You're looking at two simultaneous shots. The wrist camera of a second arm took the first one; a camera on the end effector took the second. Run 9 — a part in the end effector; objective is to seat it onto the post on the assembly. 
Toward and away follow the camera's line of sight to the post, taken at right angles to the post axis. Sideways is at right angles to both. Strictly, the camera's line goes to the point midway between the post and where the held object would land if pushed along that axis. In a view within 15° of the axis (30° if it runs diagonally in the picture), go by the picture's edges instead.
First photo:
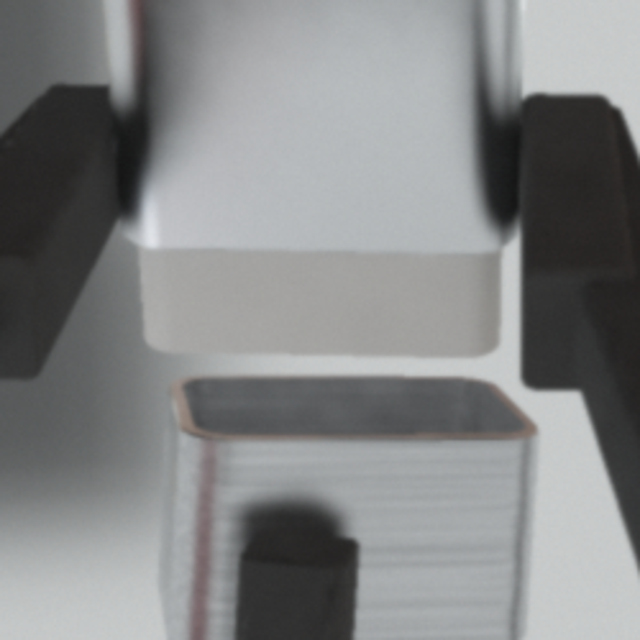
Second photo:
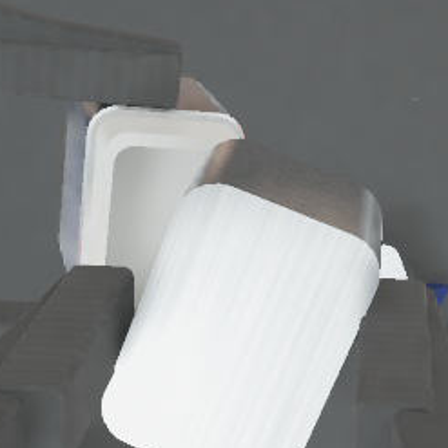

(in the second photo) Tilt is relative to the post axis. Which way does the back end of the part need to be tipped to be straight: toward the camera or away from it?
The back end needs to be tipped away from the camera.

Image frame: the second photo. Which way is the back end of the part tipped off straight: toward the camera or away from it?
The back end is tipped toward the camera.

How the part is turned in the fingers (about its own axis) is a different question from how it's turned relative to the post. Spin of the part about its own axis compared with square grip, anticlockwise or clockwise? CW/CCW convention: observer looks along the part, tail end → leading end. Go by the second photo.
Clockwise

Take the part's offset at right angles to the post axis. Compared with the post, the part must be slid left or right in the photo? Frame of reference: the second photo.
Left

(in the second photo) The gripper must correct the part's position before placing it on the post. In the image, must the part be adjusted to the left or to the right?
To the left

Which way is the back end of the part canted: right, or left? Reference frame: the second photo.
It's canted left.

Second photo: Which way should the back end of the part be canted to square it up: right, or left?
It should be canted right.

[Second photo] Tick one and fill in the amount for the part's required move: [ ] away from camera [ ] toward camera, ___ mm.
Toward camera, 5.3 mm

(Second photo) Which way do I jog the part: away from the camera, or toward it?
toward

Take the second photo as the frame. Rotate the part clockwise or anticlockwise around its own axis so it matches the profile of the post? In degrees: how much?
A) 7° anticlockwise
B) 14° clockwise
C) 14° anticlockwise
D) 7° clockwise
C

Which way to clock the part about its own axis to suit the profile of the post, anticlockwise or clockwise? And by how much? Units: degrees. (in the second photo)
14° anticlockwise
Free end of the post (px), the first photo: (331, 296)
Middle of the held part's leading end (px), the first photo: (350, 404)
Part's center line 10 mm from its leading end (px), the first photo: (345, 481)
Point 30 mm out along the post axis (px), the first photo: (336, 509)
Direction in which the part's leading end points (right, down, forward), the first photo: [0.06, -1.00, -0.07]
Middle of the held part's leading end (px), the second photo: (256, 280)
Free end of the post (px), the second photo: (171, 242)
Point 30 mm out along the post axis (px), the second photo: (201, 301)
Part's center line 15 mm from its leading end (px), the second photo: (246, 314)
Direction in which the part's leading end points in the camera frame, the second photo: [0.02, -0.32, 0.95]
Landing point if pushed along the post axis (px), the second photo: (229, 240)
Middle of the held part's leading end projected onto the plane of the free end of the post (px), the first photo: (347, 252)
